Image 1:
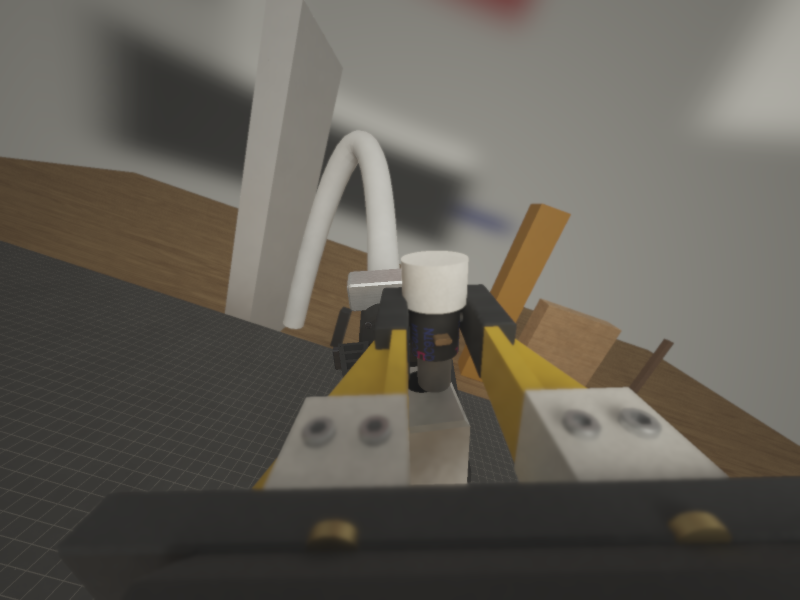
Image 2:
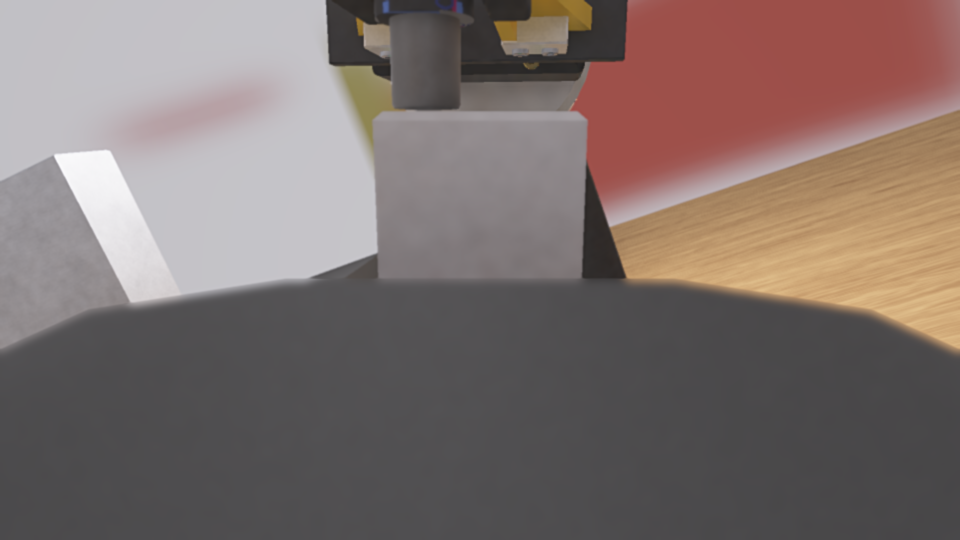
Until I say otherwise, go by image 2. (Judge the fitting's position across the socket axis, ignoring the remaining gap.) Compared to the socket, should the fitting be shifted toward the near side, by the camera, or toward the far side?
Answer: Toward the near side, 3.5 mm.
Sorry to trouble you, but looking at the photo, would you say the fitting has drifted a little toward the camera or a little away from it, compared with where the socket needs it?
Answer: away
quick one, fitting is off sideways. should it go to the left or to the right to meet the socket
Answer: to the right
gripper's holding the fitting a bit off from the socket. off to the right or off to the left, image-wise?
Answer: to the left
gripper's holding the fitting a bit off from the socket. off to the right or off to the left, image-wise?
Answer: to the left
